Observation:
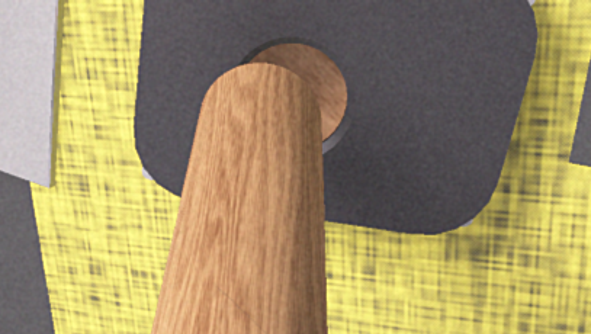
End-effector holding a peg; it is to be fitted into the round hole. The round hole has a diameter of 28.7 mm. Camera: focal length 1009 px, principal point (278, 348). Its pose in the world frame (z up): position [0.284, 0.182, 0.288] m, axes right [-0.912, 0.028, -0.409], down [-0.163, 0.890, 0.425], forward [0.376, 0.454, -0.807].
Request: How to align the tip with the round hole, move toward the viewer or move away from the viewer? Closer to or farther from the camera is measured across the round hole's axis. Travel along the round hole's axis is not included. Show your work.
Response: Tip at (260, 119), round hole at (291, 101)
Gap along the axis ≈ 28.7 mm
Pushed straight in, it lands at (263, 81)
Its miss has a component of 19.5 px toward the viewer
Scale that way ≈ 3.88 px/mm
Offset = 19.5 / 3.88 = 5.0 mm
Final answer: Away
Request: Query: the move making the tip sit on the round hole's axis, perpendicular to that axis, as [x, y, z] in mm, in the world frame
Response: [-6.1, 5.4, -3.2]
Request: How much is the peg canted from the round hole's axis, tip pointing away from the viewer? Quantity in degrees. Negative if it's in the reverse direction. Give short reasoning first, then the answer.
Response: If it were straight, the peg would be seen about 19° from end-on
It's seen about 23° from end-on
Its rear end leans 23 - 19 = 4° away from the viewer, so its tip points toward the viewer
Final answer: -4
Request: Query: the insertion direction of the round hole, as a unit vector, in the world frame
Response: [0.40, -0.08, -0.91]
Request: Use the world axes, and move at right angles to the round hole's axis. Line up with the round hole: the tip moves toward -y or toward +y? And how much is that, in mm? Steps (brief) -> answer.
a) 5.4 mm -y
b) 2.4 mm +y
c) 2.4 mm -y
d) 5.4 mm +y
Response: Move to the right ≈ 7.2 mm, along [-0.91, 0.06, -0.40]
Move away from the viewer ≈ 5.0 mm, along [0.09, 0.99, -0.05]
y: 7.2 × 0.06 + 5.0 × 0.99 = 5.4 mm
Final answer: d
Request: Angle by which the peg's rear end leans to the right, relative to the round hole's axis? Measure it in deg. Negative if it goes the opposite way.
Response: -1
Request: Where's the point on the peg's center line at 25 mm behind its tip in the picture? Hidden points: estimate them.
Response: (256, 166)
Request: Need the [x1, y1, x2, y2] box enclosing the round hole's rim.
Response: [235, 45, 347, 154]
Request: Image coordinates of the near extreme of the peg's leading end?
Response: (261, 68)
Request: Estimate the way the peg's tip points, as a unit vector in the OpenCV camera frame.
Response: [0.02, -0.58, 0.82]
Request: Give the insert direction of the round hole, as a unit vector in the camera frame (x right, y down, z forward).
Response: [0.01, -0.53, 0.85]
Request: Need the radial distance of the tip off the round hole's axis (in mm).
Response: 8.8
